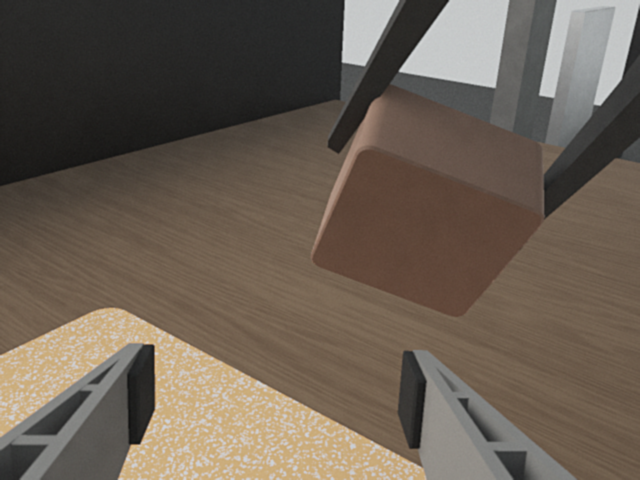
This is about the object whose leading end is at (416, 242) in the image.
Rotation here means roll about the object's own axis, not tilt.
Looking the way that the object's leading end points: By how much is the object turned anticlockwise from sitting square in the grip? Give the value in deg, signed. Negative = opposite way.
-15
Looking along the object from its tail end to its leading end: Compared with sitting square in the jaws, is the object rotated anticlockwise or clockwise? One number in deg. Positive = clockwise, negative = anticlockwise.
15
